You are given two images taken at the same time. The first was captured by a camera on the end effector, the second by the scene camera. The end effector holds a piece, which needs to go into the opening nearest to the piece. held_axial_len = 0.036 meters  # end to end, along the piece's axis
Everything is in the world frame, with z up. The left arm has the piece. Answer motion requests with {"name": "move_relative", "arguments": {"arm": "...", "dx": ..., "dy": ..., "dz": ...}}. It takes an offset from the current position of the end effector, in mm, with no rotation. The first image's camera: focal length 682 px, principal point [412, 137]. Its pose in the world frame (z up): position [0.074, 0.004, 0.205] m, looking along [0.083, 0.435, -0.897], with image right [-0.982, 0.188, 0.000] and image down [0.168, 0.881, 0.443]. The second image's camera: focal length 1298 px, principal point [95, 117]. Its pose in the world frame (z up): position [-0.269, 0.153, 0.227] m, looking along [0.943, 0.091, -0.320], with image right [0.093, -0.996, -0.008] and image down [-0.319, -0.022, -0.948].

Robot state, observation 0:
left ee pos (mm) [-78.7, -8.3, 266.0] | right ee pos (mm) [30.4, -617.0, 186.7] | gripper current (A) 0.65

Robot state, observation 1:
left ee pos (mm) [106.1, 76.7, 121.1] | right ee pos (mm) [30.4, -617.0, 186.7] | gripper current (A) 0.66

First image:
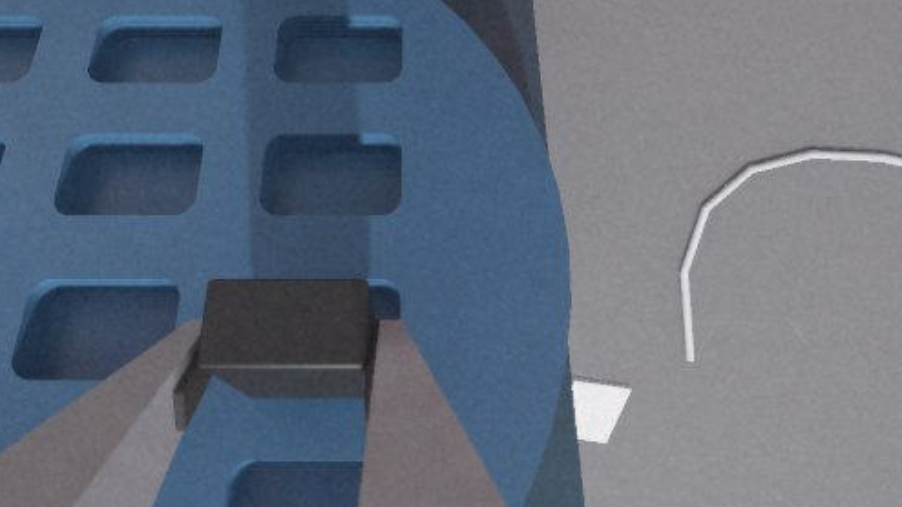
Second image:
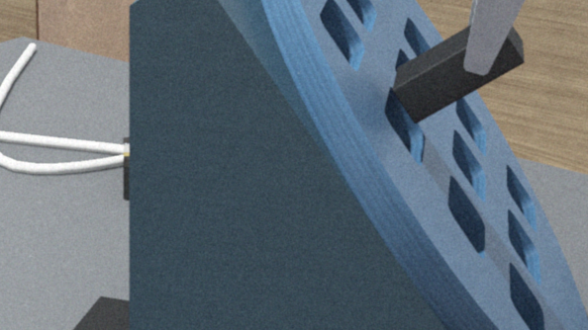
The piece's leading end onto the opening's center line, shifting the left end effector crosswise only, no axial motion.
{"name": "move_relative", "arguments": {"arm": "left", "dx": -1.1, "dy": -4.5, "dz": -6.3}}
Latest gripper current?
0.66 A
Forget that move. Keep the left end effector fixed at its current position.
{"name": "move_relative", "arguments": {"arm": "left", "dx": 0.0, "dy": 0.0, "dz": 0.0}}
